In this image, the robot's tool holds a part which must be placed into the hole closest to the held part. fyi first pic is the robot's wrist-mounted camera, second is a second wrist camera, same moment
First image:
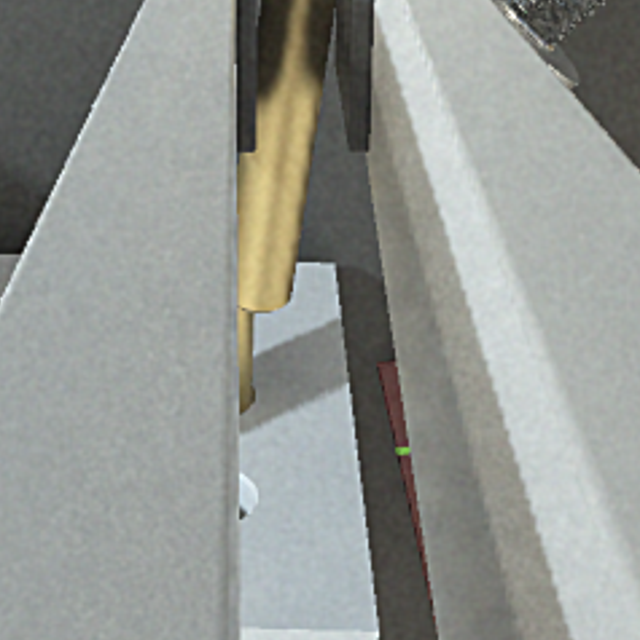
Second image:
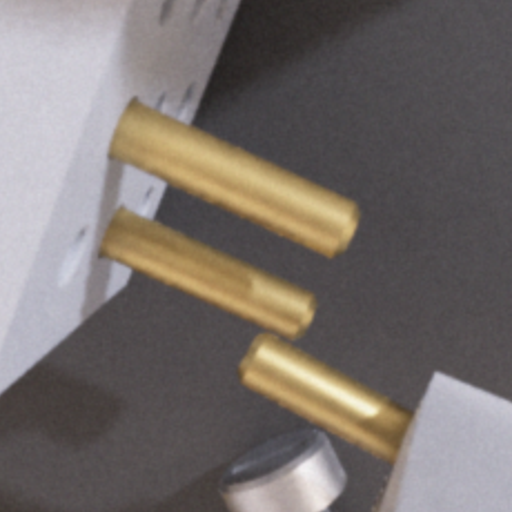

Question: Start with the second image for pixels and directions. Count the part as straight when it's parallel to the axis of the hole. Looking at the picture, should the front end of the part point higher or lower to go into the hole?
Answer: lower
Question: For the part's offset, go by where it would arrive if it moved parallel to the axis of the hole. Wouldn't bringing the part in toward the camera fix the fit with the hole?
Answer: Yes
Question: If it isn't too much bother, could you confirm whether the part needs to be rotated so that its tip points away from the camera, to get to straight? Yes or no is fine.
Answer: Yes
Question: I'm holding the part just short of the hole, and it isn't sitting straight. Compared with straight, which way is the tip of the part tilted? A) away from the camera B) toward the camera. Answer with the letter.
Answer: B
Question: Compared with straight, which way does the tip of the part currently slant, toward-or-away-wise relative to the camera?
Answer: Toward the camera
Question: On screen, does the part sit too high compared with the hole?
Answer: No
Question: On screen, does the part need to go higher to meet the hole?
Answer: Yes
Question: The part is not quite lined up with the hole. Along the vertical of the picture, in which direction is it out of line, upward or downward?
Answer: Downward
